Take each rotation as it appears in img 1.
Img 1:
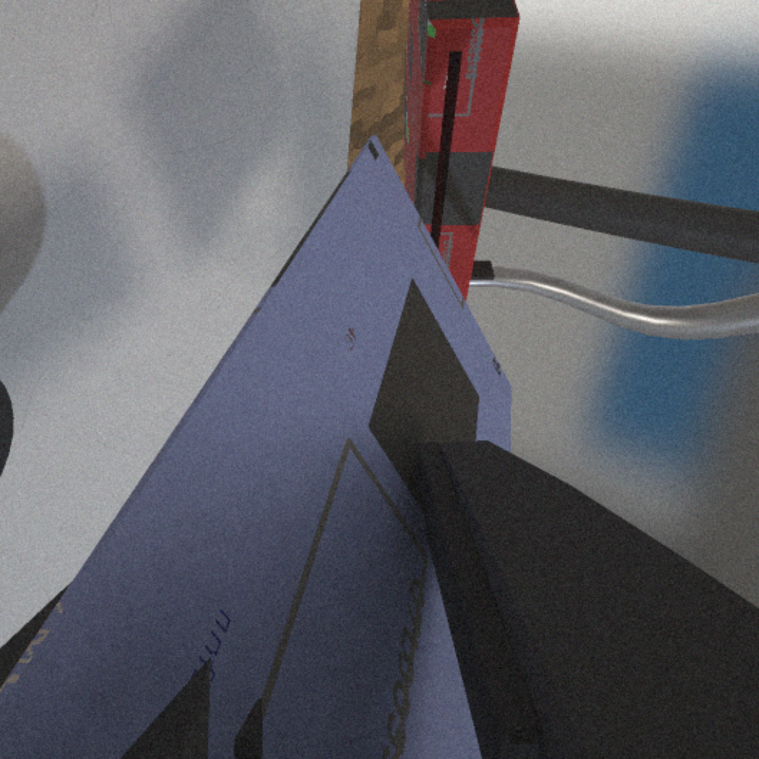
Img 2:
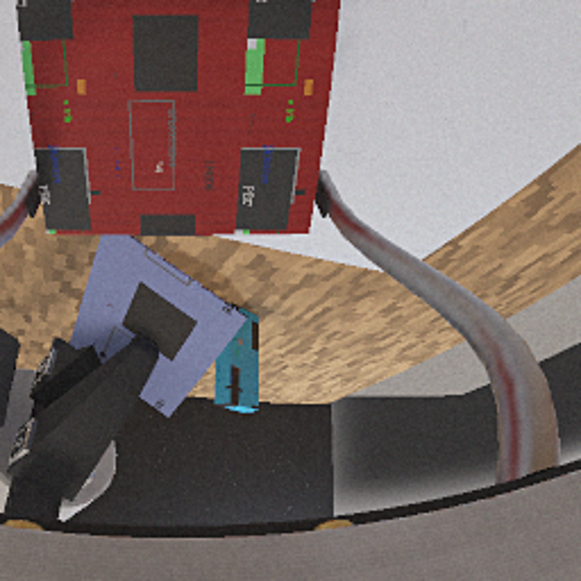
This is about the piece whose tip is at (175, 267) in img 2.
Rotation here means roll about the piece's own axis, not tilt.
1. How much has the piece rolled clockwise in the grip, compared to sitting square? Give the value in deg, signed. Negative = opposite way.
-26
